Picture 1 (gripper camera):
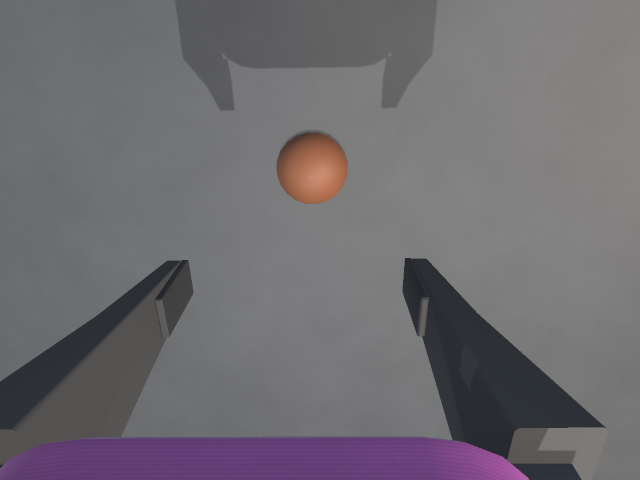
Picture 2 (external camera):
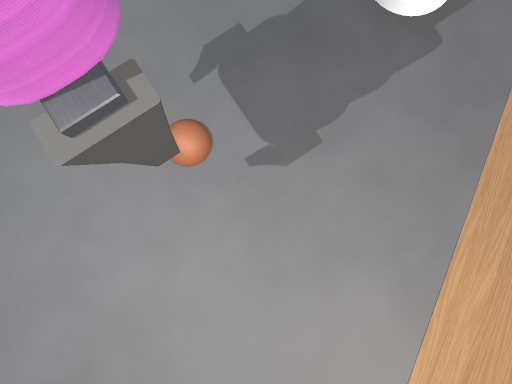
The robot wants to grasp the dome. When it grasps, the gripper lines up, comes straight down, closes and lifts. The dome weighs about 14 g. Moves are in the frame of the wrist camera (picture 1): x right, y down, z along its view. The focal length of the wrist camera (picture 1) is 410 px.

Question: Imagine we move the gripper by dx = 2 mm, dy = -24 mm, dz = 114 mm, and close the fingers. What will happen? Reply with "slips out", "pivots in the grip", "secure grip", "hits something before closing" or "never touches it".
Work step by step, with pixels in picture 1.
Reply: Open fingertips: (251, 223) and (369, 222)
Their height above the table: 11 mm
Way in: clear.
Between the pads: nothing. They close 6 mm to the side of it.
Answer: never touches it

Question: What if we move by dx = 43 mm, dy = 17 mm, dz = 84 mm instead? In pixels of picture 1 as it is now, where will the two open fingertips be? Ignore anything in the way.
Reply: (315, 292) and (449, 291)

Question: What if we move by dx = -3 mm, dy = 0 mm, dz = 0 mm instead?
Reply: (182, 276) and (393, 274)

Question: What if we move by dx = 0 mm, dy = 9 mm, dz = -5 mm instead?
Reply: (187, 304) and (406, 303)

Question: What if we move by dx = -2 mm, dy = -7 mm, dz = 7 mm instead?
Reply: (191, 255) and (393, 253)
